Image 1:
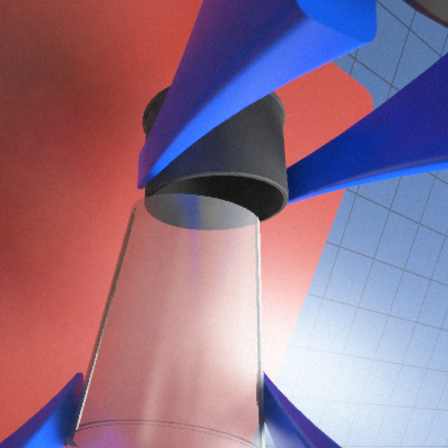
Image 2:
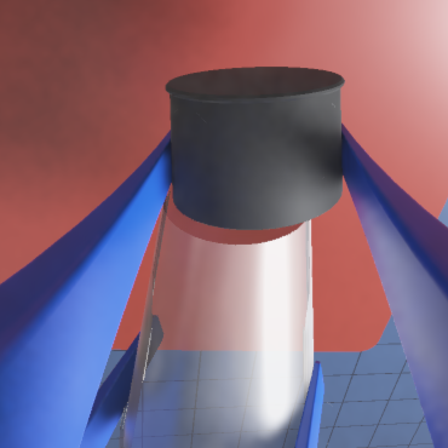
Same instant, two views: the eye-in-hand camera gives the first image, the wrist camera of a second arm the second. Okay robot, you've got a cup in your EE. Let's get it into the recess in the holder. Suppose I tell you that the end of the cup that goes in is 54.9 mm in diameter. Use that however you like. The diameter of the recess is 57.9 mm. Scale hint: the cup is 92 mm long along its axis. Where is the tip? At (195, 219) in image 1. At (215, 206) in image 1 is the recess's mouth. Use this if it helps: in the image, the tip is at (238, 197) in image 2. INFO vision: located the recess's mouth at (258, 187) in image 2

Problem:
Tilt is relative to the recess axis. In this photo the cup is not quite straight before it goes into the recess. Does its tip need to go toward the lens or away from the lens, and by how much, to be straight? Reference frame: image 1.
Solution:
Away from the lens, 2°
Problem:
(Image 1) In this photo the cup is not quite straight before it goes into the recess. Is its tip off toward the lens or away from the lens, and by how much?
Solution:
Toward the lens, 2°
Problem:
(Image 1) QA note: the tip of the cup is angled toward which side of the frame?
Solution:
Right
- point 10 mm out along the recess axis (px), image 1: (216, 228)
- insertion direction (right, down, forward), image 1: [-0.02, -0.97, 0.23]
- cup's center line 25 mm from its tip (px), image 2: (233, 259)
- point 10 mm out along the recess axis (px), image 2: (259, 214)
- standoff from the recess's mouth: 5 mm
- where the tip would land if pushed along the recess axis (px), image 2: (237, 183)
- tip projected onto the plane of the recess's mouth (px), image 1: (195, 207)
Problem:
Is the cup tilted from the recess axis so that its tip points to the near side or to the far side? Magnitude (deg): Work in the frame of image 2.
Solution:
6° to the near side
